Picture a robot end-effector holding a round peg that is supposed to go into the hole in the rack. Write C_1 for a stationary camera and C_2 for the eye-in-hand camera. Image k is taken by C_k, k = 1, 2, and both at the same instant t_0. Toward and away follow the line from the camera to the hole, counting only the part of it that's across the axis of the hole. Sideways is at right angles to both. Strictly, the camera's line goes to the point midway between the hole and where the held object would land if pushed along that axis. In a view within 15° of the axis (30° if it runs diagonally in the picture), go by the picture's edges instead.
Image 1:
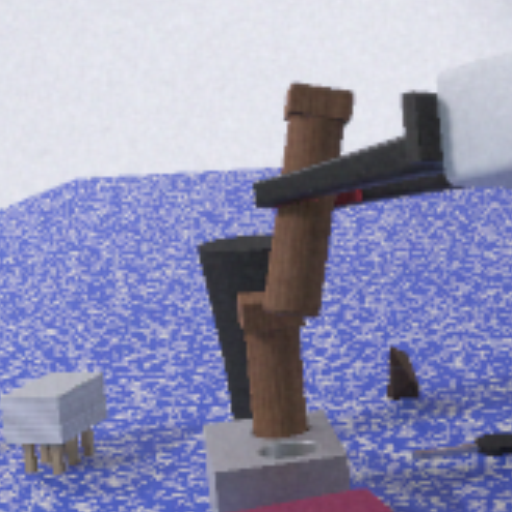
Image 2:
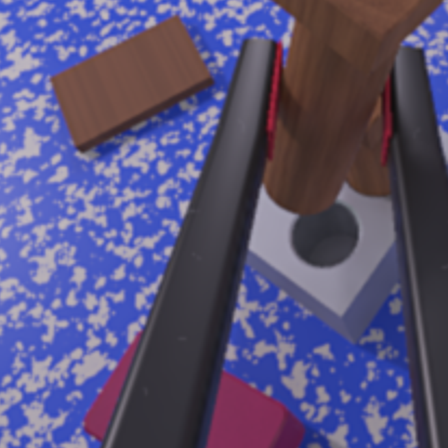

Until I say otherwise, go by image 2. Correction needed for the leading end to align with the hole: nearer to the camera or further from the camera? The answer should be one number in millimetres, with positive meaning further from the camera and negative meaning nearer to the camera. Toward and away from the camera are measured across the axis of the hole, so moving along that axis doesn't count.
+4.9
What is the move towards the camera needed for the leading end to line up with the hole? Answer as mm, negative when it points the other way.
-4.9
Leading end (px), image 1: (291, 315)
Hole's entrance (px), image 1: (289, 449)
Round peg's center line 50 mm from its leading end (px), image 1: (310, 167)
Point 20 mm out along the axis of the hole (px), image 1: (284, 391)
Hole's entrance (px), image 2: (325, 232)
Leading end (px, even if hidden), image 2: (302, 178)
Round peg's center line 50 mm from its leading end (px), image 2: (340, 56)
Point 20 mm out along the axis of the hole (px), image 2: (313, 204)
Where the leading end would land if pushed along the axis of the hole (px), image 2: (330, 248)
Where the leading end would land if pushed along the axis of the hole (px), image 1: (302, 449)
